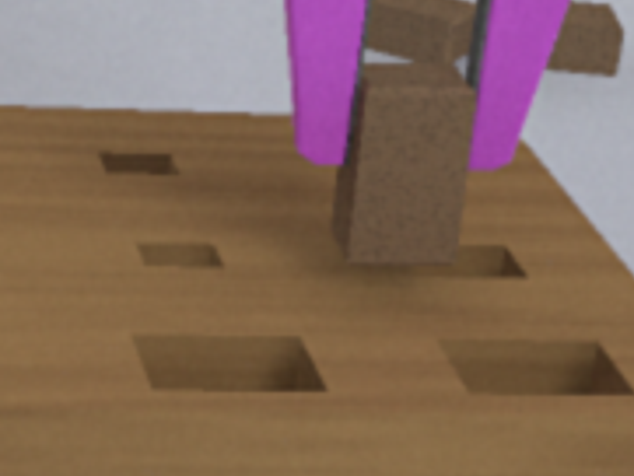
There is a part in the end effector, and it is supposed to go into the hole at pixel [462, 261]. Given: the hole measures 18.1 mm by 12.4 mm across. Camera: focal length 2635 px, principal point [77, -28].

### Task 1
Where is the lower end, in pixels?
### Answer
[392, 252]
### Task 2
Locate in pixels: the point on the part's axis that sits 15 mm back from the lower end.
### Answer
[402, 164]
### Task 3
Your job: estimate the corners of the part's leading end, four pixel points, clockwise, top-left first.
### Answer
[337, 239], [431, 239], [447, 266], [351, 266]
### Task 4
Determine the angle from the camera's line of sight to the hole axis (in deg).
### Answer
67
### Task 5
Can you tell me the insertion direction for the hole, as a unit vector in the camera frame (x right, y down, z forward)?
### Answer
[-0.09, 0.95, 0.31]
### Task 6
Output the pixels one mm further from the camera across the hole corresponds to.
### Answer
2.5
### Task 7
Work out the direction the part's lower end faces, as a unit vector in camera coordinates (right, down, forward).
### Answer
[-0.07, 0.94, 0.34]
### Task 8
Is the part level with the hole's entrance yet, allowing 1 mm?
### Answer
no
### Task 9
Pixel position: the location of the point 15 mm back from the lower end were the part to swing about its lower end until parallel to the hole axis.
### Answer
[404, 163]
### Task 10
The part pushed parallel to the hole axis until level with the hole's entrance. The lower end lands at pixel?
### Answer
[387, 280]
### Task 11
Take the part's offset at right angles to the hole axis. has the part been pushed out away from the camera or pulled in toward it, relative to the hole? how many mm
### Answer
pulled in toward the camera, 12 mm
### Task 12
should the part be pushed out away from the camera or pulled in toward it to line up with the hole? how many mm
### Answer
pushed out away from the camera, 12 mm
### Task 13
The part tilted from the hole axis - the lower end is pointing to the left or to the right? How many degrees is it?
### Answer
1° right
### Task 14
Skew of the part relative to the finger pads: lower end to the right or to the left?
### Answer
right
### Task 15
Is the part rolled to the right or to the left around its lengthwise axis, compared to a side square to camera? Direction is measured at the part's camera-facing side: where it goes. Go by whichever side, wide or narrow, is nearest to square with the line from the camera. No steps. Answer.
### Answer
right
